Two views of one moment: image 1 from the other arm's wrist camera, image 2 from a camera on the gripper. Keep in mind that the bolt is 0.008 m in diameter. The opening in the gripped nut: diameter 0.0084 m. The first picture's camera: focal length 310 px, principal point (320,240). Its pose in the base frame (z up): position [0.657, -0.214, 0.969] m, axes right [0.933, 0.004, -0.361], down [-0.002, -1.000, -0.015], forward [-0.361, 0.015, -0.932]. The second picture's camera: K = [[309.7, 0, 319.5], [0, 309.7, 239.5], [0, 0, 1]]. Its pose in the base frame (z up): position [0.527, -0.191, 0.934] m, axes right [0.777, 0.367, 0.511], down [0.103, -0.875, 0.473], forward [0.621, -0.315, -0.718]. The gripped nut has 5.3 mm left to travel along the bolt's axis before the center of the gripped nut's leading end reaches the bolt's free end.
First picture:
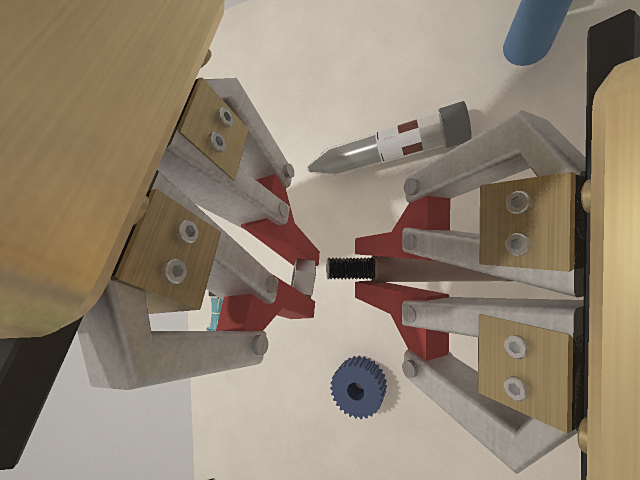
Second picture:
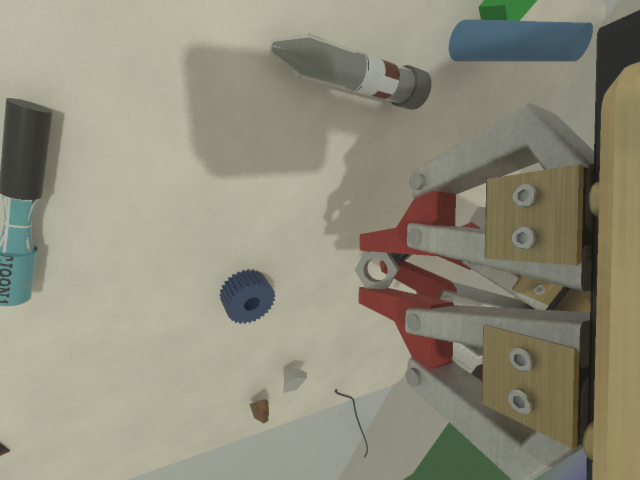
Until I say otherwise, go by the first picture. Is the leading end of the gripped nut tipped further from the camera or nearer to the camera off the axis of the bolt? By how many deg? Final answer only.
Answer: Further, 3 degrees
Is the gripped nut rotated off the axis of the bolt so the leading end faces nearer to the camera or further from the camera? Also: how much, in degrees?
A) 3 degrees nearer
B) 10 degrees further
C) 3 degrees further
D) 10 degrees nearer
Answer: C
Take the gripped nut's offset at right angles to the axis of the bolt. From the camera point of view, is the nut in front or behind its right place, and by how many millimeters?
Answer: Behind, 1 mm
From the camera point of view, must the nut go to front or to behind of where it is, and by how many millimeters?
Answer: To front, 1 mm
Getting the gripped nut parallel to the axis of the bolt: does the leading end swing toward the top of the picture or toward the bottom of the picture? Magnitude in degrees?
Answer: Up, 9 degrees
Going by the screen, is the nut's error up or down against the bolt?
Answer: The error is down on the screen.
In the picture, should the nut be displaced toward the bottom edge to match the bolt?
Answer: No
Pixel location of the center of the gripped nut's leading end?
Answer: (312,281)
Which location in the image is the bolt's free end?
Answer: (327,268)
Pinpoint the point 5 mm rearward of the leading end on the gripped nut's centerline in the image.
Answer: (298,279)
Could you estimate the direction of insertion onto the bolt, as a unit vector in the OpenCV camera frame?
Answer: [0.99, 0.01, 0.11]
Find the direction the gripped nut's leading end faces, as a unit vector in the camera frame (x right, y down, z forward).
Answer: [0.98, 0.17, 0.14]
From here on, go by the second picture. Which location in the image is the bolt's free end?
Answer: (390,256)
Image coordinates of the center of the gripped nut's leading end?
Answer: (378,268)
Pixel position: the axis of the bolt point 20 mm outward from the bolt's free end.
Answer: (374,266)
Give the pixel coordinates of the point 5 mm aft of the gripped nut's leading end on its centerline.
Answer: (376,269)
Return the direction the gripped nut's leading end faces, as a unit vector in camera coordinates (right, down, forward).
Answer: [0.36, 0.00, 0.93]
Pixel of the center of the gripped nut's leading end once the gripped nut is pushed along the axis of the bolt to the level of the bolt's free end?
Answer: (382,265)
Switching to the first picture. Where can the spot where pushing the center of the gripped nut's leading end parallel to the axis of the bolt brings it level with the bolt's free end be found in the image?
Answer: (327,281)
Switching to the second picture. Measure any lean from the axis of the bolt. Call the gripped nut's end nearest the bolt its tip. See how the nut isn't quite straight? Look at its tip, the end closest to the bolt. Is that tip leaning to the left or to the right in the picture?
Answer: Left
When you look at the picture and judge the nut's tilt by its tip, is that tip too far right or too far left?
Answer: The tip is too far left.
